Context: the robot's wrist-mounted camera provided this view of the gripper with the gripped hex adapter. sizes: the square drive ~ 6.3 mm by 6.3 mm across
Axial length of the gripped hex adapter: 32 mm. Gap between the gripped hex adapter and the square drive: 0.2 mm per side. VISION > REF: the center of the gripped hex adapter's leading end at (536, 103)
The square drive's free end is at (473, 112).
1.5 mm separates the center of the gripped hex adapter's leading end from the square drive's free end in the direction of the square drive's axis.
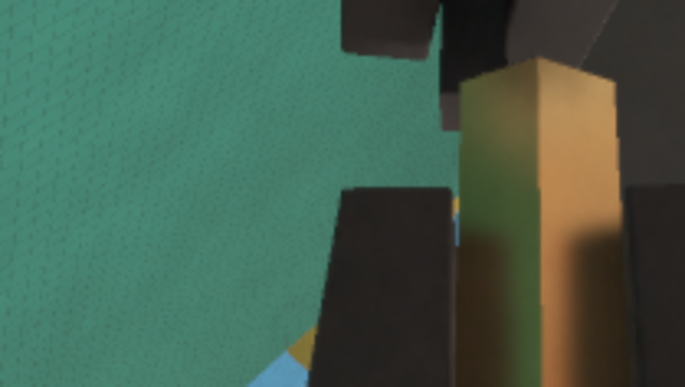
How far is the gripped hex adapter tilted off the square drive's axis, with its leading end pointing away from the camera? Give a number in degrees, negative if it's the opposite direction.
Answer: -1
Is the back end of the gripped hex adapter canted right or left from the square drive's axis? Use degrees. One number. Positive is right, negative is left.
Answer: -1
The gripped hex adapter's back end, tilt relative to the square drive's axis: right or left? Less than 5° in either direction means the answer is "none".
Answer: none
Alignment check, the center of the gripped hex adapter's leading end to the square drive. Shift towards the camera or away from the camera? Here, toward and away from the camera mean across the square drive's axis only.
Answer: Away
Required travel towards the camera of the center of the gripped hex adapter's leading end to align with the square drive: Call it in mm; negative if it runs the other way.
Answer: -3.4
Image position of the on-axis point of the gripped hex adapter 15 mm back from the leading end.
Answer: (538, 250)
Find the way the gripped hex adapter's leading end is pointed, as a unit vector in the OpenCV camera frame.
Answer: [0.03, -0.82, 0.57]
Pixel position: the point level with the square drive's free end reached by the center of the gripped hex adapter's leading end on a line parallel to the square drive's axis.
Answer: (536, 90)
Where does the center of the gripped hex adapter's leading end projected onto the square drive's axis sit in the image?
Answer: (473, 125)
